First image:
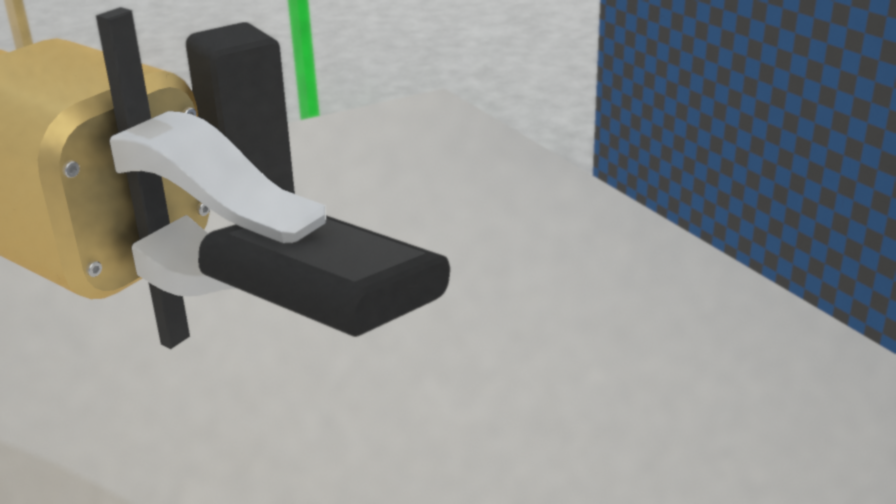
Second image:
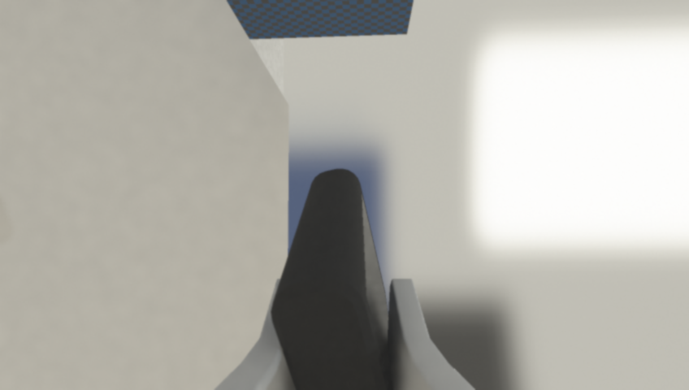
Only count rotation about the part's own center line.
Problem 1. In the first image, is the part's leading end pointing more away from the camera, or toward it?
toward
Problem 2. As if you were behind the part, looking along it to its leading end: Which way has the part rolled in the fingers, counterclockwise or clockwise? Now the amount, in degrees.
counterclockwise, 13°
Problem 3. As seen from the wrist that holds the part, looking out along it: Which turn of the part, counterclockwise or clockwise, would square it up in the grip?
clockwise
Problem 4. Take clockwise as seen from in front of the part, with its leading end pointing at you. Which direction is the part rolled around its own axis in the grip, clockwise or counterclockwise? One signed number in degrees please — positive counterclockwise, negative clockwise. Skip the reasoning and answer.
-13
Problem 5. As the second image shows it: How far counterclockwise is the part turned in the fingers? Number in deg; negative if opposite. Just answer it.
13
